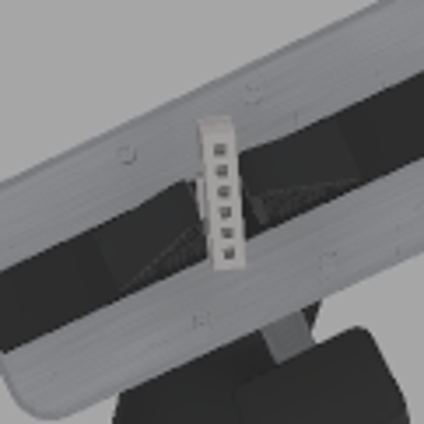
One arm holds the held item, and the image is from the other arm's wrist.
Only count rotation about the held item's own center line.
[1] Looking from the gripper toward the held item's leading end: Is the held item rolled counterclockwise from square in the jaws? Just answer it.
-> Yes

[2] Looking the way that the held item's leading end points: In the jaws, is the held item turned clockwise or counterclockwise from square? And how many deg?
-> Counterclockwise, 19.5°

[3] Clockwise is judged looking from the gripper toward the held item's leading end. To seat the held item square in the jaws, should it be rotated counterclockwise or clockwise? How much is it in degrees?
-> Clockwise, 19.5°

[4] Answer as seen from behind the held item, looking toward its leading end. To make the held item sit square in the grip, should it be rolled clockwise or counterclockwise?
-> Clockwise

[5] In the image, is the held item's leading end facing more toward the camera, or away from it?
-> Toward
